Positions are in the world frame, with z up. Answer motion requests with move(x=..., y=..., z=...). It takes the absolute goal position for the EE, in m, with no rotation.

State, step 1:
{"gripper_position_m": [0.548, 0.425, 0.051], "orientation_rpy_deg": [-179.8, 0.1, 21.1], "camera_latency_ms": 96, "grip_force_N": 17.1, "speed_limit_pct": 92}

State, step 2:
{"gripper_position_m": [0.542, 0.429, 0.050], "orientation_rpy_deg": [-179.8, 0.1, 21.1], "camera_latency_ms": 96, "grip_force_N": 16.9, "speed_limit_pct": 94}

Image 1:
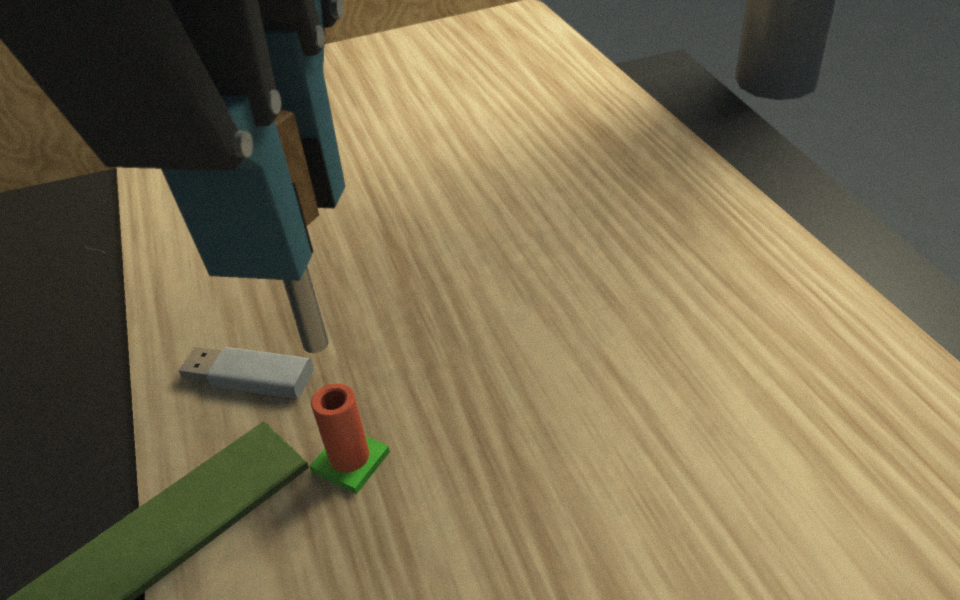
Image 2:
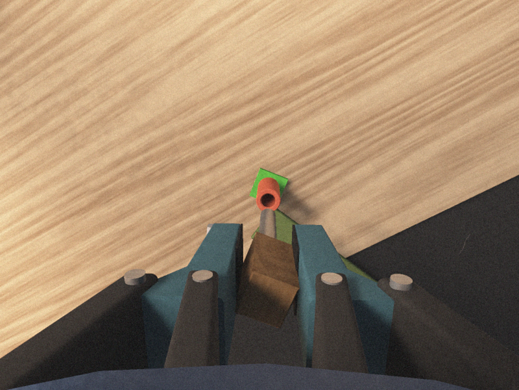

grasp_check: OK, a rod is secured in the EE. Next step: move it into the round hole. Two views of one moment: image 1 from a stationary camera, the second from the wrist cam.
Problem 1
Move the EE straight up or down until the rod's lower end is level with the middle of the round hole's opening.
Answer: move(x=0.542, y=0.429, z=0.027)
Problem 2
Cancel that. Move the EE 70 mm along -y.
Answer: move(x=0.542, y=0.359, z=0.050)
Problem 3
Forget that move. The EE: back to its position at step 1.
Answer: move(x=0.548, y=0.425, z=0.051)
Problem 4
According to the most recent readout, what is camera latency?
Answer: 96 ms
